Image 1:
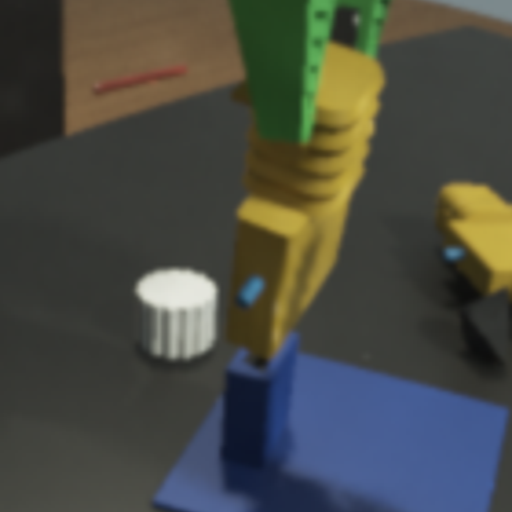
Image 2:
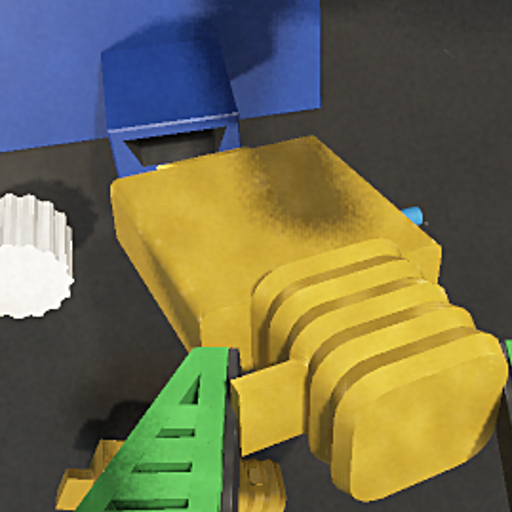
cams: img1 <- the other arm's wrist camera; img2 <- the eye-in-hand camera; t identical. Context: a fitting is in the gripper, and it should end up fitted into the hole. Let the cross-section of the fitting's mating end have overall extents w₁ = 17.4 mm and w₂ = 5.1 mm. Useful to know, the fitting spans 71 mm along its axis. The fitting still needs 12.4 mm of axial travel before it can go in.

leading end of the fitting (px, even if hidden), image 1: (278, 318)
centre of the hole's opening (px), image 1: (263, 350)
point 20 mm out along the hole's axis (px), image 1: (270, 281)
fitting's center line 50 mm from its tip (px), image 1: (306, 158)
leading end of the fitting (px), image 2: (203, 168)
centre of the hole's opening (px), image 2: (177, 147)
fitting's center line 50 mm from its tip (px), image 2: (341, 328)
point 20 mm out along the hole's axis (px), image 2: (189, 214)
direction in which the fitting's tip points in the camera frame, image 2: [-0.47, -0.56, 0.68]
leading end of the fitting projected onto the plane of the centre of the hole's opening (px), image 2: (194, 128)
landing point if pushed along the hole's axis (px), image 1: (273, 361)
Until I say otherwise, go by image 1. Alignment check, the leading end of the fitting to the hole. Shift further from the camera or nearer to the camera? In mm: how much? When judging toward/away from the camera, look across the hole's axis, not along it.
further, 4.7 mm
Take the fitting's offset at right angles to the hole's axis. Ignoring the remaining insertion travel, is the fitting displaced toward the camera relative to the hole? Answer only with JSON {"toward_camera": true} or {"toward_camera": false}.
{"toward_camera": true}
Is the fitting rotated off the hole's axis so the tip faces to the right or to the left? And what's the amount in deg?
left, 3°
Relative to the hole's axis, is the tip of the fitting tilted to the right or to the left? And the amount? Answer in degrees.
left, 3°
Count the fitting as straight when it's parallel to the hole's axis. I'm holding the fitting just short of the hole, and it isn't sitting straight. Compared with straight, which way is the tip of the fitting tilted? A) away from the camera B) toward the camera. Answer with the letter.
A
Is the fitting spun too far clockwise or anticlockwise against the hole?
clockwise
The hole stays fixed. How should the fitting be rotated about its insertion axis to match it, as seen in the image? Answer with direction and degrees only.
counterclockwise 5 degrees
